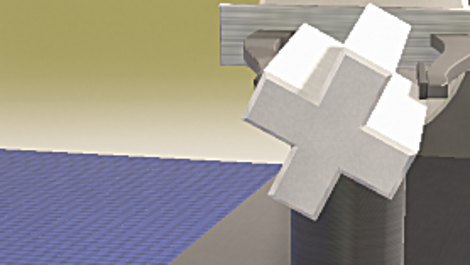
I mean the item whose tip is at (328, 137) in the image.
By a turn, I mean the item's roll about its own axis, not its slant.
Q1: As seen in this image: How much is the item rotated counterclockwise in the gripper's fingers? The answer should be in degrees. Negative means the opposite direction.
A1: -27
